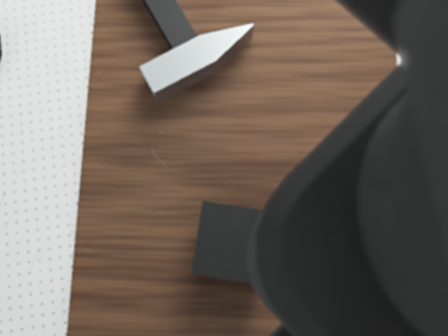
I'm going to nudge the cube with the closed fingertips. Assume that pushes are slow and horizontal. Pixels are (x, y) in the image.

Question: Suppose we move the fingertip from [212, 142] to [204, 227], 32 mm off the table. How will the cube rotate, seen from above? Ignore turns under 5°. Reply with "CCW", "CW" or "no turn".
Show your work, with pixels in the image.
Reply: In the image, it goes mostly down.
The center of mass is at [232, 244].
The push's line passes left of the center of mass.
Pushing down, left of the center of mass, turns it counterclockwise.
Answer: CCW
